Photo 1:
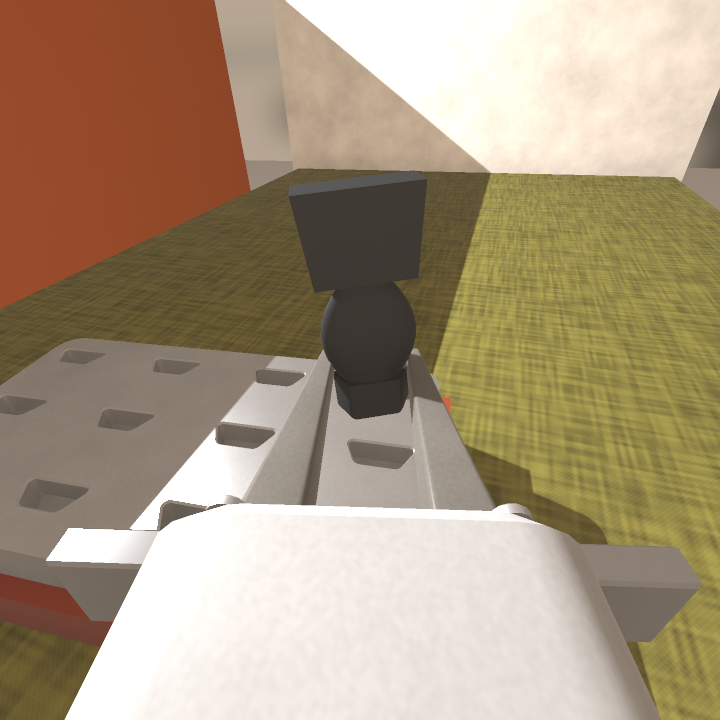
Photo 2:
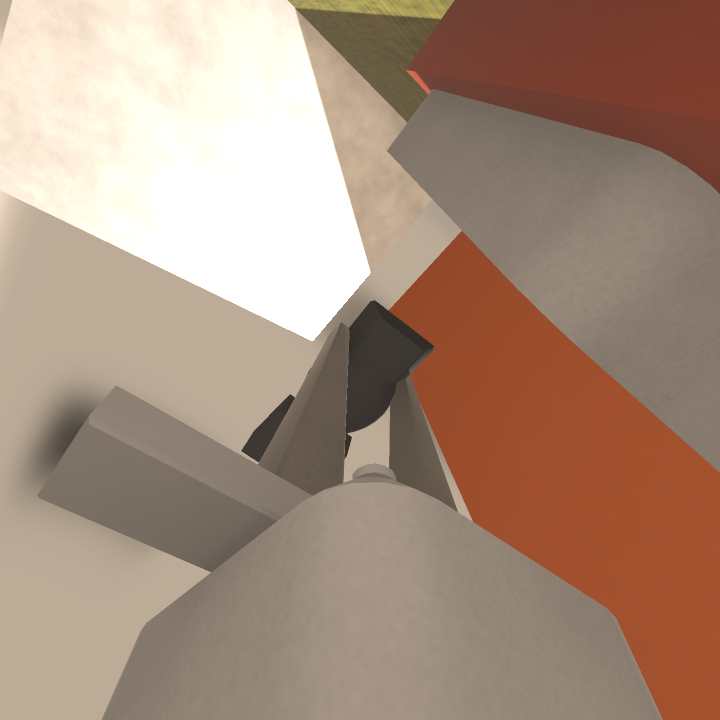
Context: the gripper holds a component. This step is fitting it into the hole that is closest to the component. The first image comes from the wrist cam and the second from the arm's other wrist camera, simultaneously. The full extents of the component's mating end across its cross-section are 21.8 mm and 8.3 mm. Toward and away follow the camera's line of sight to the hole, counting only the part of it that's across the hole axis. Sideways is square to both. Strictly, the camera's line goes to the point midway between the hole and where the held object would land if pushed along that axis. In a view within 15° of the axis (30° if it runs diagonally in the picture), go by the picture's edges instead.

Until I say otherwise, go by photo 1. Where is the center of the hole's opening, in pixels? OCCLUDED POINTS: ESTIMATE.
(379, 454)

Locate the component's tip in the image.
(375, 407)

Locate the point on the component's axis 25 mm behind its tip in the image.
(369, 336)

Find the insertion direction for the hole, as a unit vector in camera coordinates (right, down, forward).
[0.04, 0.81, 0.59]

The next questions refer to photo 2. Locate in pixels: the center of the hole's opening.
(475, 237)

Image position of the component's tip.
(403, 328)

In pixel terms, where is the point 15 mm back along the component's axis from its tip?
(369, 367)

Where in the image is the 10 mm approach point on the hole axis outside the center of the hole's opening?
(445, 268)

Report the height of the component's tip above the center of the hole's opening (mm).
27.6

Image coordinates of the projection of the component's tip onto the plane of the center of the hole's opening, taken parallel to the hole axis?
(483, 245)

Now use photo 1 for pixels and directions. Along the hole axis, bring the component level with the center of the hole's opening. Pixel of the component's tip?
(376, 467)

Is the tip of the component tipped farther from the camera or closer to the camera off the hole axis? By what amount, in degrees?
1° closer

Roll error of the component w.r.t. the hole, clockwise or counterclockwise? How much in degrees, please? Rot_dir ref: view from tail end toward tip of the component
20° counterclockwise

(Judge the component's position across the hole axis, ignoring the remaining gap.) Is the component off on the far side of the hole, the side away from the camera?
No

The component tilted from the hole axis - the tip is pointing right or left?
Right

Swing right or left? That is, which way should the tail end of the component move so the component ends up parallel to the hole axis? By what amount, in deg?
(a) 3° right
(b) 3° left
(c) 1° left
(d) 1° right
a

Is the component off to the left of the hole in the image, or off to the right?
It's off to the left.

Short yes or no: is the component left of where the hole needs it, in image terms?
Yes

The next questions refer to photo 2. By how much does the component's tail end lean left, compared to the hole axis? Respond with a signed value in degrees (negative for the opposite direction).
-2

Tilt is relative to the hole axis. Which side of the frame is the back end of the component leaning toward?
Right

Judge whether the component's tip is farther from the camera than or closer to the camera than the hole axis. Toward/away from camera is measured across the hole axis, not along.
Closer

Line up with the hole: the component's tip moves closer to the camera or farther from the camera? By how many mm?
5.1 mm farther
